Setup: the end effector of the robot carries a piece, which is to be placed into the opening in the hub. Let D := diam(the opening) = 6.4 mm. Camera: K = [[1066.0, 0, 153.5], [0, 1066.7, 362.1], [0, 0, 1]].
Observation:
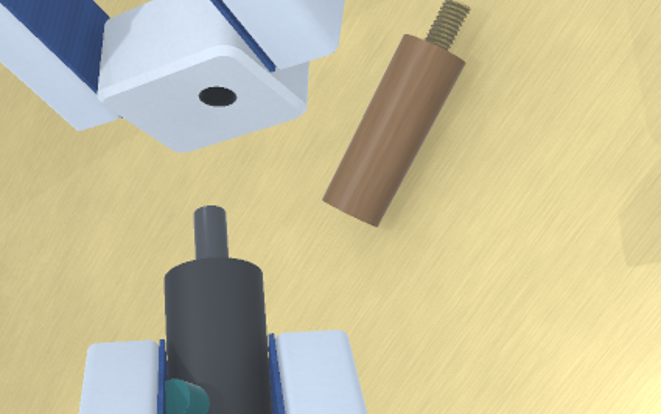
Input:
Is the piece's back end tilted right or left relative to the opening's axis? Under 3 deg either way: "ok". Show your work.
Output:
Tip at (209, 212)
30 mm back along its center line: (218, 375)
If it were straight, that would be at (197, 376)
The difference has a component of 20.4 px right
At about 5.99 px/mm, that's 20.4 / 5.99 = 3.4 mm
Its back end leans asin(3.4 / 30) = 7° that way, so its tip points left
So: right
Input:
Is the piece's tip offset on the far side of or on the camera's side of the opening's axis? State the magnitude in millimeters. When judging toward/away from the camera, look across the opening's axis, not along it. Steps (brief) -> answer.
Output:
Tip at (209, 212), opening at (217, 96)
Gap along the axis ≈ 21.8 mm
Pushed straight in, it lands at (217, 102)
Its miss has a component of 5.6 px away from the camera
Scale that way ≈ 2.89 px/mm
Offset = 5.6 / 2.89 = 1.9 mm
So: far side, 1.9 mm
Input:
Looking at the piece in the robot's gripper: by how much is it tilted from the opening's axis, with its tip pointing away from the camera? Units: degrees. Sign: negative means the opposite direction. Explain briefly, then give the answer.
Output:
Tip at (209, 212)
30 mm back along its center line: (218, 375)
If it were straight, that would be at (197, 376)
The difference has a component of 2.0 px towards the camera
At about 1.63 px/mm, that's 2.0 / 1.63 = 1.2 mm
Its back end leans asin(1.2 / 30) = 2° that way, so its tip points away from the camera
So: 2
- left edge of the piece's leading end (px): (193, 213)
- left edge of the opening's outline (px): (199, 95)
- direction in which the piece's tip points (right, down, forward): [-0.03, -0.95, 0.32]
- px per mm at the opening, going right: 5.6
